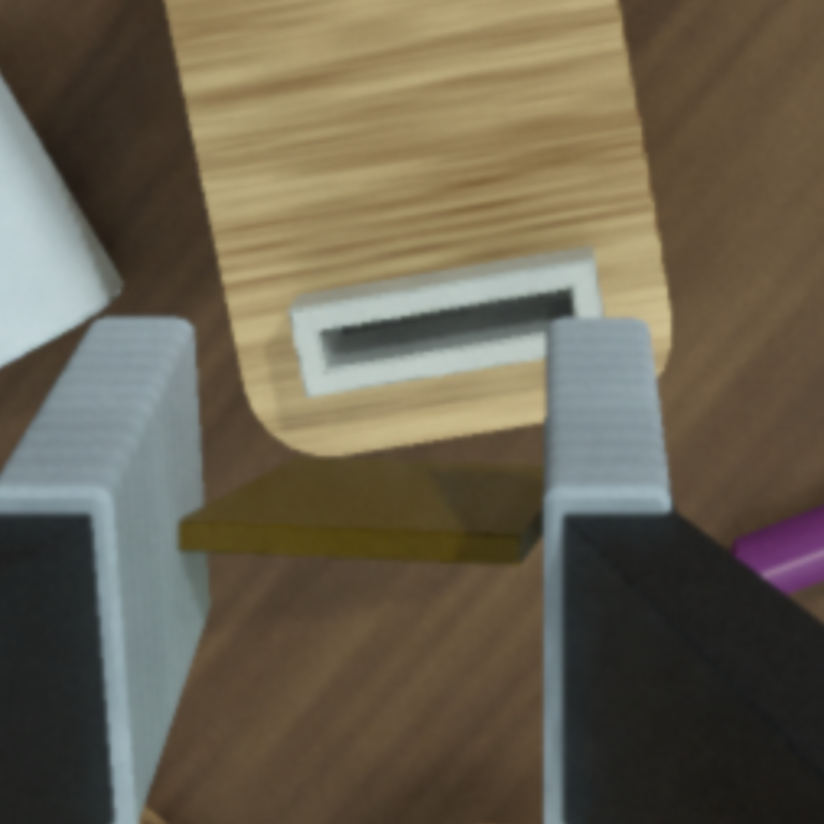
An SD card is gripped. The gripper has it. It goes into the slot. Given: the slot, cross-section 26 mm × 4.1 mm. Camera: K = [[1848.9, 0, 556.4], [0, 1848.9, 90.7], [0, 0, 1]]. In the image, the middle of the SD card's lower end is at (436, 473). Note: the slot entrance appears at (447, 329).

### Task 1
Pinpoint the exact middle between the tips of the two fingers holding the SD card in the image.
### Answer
(374, 468)

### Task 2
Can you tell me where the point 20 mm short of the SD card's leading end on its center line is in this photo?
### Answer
(384, 513)

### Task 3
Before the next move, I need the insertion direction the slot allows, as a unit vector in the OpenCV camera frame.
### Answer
[0.02, -0.14, 0.99]

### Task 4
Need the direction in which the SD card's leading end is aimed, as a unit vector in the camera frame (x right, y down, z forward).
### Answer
[0.13, 0.06, 0.99]

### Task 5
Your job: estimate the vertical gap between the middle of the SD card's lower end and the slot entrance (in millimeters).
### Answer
31

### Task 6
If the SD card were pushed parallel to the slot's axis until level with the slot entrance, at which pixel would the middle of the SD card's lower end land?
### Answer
(463, 368)

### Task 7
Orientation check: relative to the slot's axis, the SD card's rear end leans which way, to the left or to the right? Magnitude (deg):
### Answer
9° left

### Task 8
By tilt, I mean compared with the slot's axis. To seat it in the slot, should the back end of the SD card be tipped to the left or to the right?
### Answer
right

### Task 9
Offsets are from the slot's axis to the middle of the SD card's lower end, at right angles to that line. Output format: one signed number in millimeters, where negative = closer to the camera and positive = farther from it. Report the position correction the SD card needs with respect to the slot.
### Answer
-4

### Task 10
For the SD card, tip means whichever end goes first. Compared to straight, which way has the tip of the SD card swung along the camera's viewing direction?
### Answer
Away from the camera

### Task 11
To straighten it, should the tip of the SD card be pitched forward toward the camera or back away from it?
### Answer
The tip should be pitched forward toward the camera.

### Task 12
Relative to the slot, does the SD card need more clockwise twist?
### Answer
No.

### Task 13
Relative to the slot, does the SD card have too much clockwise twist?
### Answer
Yes.

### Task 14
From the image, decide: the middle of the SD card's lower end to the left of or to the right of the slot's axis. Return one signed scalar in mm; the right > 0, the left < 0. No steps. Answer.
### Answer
3

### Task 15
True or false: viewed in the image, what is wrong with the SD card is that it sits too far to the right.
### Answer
True
